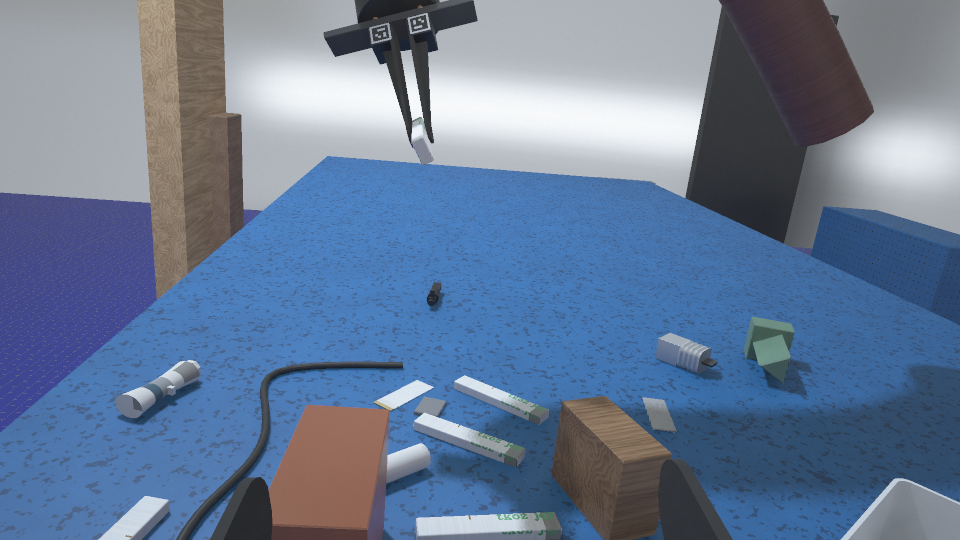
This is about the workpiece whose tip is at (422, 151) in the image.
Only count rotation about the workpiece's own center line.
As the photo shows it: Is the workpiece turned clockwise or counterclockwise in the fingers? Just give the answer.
Counterclockwise

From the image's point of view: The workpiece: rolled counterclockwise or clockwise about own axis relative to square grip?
Counterclockwise

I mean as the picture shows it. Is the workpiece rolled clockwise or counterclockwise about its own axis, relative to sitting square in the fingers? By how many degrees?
Counterclockwise, 10.7 degrees
